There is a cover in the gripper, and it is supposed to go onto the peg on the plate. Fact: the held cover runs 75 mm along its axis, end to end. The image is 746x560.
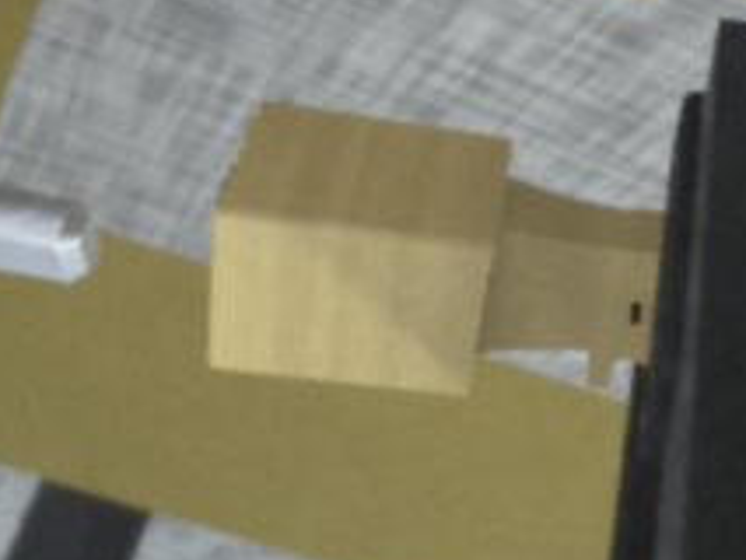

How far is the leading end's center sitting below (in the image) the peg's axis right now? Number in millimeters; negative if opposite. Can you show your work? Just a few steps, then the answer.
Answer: Leading end at (234, 232), peg at (90, 244)
Gap along the axis ≈ 8.9 mm
Pushed straight on, it lands at (97, 204)
Its miss has a component of 40.7 px up in the image
Scale that way ≈ 15.19 px/mm
Offset = 40.7 / 15.19 = 2.7 mm
Final answer: -2.7

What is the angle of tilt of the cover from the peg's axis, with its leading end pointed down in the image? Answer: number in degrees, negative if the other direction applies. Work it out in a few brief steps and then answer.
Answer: Leading end at (234, 232)
20 mm back along its center line: (528, 270)
If it were straight, that would be at (524, 290)
The difference has a component of 20.3 px up in the image
At about 14.14 px/mm, that's 20.3 / 14.14 = 1.4 mm
Its rear end leans asin(1.4 / 20) = 4° that way, so its leading end points down in the image
Final answer: 4

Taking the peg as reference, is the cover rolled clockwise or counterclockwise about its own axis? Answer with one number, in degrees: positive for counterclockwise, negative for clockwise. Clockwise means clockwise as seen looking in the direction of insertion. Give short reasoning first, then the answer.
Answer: Across its leading end, its midline runs from (208, 295) to (257, 175)
Matched to the peg, that would run from (210, 311) to (257, 158)
So it's rolled about 19° clockwise
Final answer: -19

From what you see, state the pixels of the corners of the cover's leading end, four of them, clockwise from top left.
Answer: (261, 94), (254, 250), (207, 372), (210, 210)

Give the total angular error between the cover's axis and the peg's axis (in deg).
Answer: 4 deg

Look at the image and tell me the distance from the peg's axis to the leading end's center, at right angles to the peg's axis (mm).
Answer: 2.9 mm
